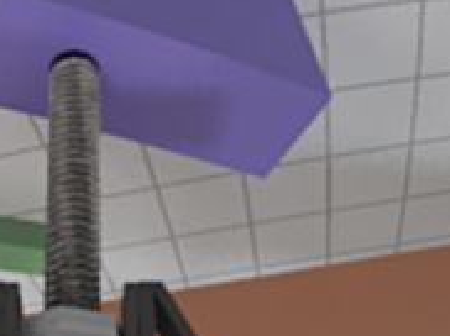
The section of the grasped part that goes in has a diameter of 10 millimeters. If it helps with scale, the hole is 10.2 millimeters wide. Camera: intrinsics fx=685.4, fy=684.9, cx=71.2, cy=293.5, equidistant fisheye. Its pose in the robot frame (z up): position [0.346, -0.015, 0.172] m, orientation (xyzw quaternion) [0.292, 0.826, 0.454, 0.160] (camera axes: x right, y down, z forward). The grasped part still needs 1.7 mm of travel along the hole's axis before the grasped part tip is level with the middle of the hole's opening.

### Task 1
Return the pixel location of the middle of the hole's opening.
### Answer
[74, 69]
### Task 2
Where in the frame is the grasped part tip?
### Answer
[74, 73]
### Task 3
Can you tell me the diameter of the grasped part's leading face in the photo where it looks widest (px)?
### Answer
47
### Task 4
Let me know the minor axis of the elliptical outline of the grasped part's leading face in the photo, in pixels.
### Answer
32
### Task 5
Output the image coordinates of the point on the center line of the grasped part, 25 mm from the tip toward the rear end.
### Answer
[73, 172]
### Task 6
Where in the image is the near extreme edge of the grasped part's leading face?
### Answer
[74, 57]
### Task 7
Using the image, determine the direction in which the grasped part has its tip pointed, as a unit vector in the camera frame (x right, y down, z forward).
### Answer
[0.01, -0.90, 0.43]
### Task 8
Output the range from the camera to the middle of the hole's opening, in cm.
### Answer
14.4 cm
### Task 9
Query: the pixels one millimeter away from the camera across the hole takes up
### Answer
3.7
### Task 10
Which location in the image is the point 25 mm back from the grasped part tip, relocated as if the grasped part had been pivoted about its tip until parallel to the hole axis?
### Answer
[74, 161]
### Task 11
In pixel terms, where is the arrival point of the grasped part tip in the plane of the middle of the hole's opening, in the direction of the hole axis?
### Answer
[74, 68]
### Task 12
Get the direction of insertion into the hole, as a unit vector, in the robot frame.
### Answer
[0.00, 0.00, -1.00]
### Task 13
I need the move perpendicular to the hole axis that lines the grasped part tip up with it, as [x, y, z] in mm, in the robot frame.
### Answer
[0.1, 0.0, 0.0]
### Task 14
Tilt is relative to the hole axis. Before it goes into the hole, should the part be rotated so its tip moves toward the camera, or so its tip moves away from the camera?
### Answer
It should be rotated so its tip moves away from the camera.
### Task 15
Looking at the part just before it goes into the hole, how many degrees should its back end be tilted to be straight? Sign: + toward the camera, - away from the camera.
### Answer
+7°
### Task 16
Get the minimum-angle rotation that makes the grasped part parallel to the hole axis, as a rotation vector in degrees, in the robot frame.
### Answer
[5, -5, 0]
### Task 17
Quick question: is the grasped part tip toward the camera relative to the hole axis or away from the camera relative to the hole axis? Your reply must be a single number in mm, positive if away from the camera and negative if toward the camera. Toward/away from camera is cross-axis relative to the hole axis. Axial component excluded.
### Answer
-0.1
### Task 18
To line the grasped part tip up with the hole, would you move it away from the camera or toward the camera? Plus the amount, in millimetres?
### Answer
0.1 mm away
